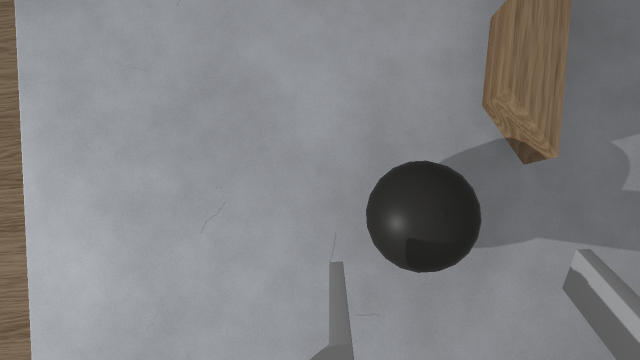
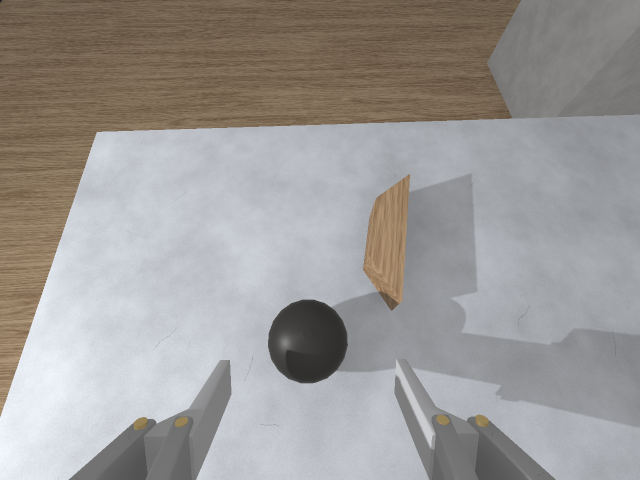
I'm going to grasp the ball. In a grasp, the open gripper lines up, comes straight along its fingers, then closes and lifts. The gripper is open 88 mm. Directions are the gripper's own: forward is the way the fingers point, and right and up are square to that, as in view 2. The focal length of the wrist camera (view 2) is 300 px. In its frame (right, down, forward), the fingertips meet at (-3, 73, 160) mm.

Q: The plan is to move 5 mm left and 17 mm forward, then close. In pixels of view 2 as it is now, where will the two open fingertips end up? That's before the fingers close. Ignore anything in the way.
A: (229, 359) and (378, 359)

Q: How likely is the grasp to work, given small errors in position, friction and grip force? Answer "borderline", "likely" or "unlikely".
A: unlikely

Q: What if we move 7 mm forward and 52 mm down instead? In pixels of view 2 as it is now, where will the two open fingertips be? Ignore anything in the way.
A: (237, 451) and (387, 450)

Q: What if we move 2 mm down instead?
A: (231, 381) and (395, 380)

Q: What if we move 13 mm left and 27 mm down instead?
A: (209, 422) and (369, 421)

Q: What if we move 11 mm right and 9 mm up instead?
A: (250, 361) and (415, 360)
